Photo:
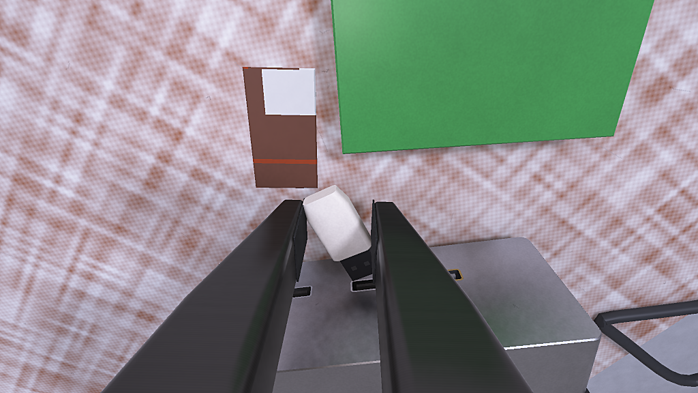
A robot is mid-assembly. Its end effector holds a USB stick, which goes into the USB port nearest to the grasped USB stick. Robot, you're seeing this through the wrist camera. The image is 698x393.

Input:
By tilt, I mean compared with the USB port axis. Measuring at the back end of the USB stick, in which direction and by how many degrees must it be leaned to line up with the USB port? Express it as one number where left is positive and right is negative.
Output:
-19.0°
